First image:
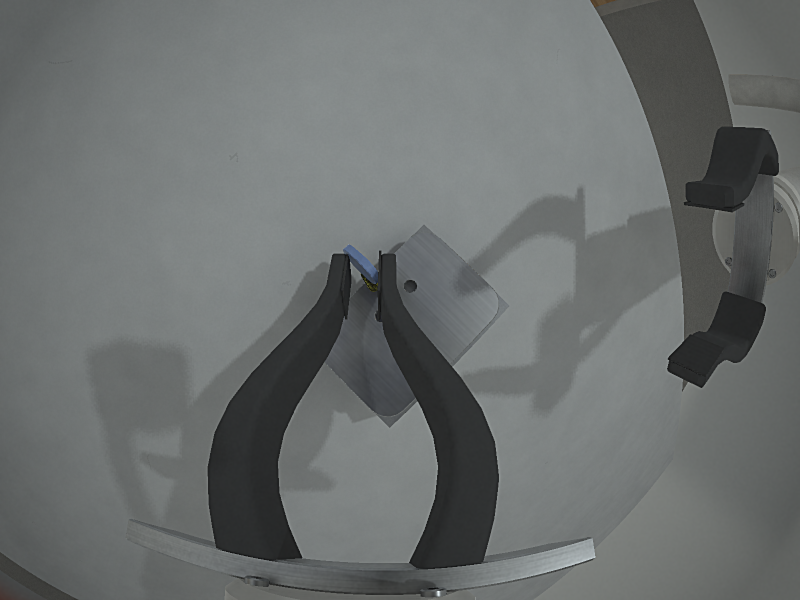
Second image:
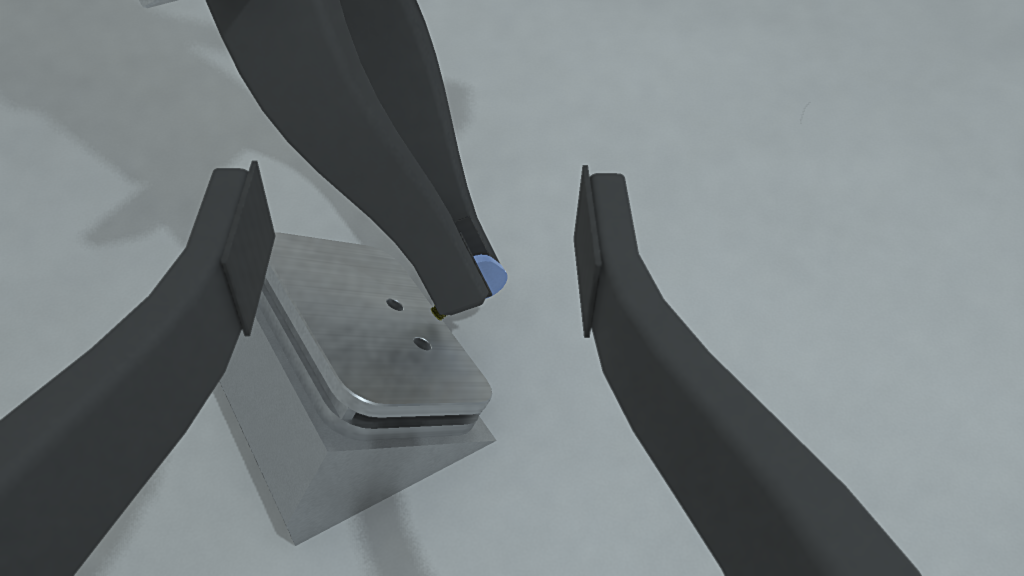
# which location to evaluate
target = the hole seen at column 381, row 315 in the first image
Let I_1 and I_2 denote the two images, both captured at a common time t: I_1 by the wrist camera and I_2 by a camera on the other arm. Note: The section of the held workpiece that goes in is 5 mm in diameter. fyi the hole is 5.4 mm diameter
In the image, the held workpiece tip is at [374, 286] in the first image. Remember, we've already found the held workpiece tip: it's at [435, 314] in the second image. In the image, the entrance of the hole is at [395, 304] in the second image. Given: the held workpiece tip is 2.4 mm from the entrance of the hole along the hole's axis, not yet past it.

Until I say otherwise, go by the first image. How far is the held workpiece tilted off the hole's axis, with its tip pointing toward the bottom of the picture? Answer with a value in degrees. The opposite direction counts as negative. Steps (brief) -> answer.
Tip at [374, 286]
20 mm back along its center line: [359, 260]
If it were straight, that would be at [367, 277]
The difference has a component of 18.1 px toward the top of the picture
At about 2.71 px/mm, that's 18.1 / 2.71 = 6.7 mm
Its back end leans asin(6.7 / 20) = 20° that way, so its tip points toward the bottom of the picture
So: 20
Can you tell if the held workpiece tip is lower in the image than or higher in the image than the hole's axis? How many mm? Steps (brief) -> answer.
Tip at [374, 286], hole at [381, 315]
Gap along the axis ≈ 2.4 mm
Pushed straight in, it lands at [375, 287]
Its miss has a component of 27.9 px toward the top of the picture
Scale that way ≈ 2.36 px/mm
Offset = 27.9 / 2.36 = 11.8 mm
So: Higher, 11.8 mm
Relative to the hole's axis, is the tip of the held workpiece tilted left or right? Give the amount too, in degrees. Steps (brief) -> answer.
Tip at [374, 286]
20 mm back along its center line: [359, 260]
If it were straight, that would be at [367, 277]
The difference has a component of 8.6 px left
At about 2.73 px/mm, that's 8.6 / 2.73 = 3.2 mm
Its back end leans asin(3.2 / 20) = 9° that way, so its tip points right
So: Right, 9°
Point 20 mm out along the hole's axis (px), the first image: [374, 311]
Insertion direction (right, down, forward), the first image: [0.06, 0.12, 0.99]
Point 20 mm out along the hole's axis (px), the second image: [425, 250]
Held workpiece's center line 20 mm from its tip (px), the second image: [486, 272]
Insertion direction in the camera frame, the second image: [-0.49, 0.78, 0.38]
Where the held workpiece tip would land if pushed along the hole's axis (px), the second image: [432, 320]
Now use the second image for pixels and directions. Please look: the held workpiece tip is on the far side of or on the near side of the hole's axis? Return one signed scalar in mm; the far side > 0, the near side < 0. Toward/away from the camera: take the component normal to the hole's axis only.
2.5
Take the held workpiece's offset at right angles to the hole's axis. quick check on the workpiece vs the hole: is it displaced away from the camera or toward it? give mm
away from the camera, 2.5 mm
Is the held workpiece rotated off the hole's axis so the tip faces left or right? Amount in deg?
Left, 20°
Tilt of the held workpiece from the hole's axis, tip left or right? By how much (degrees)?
Left, 20°
